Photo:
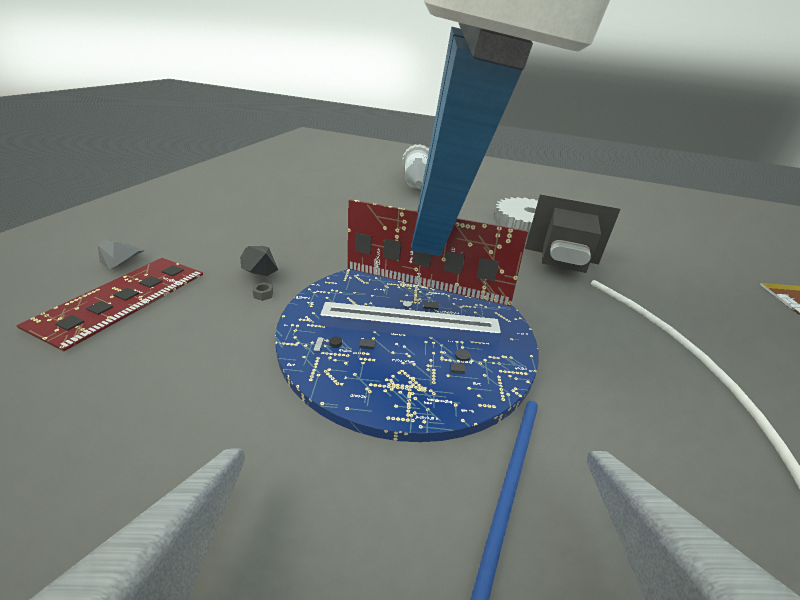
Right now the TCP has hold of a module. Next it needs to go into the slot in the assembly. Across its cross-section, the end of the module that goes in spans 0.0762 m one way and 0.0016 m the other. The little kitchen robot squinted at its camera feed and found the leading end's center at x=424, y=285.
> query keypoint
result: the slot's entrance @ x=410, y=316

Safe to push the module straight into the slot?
Not yet. Tilt the module's rear end 6° towards the camera, pivoting on its leading end. Turn it 18° counterclockwise, as seen from its rear end. Shift the module 4.6 mm left and 3.5 mm away from the camera. Then slide it straight in.
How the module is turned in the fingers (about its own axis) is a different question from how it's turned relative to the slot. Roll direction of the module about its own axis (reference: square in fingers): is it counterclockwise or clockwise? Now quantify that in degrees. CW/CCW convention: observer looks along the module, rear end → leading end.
clockwise, 17°
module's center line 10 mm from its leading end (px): x=427, y=265
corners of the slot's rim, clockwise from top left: x=331, y=306, x=490, y=322, x=491, y=326, x=330, y=310
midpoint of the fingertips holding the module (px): x=425, y=245
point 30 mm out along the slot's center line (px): x=417, y=261
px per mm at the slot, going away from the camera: 1.2
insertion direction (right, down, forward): [-0.08, 0.83, 0.56]
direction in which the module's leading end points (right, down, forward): [-0.07, 0.88, 0.47]
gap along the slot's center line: 20.2 mm
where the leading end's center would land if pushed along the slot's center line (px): x=419, y=322
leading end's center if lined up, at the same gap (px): x=414, y=280
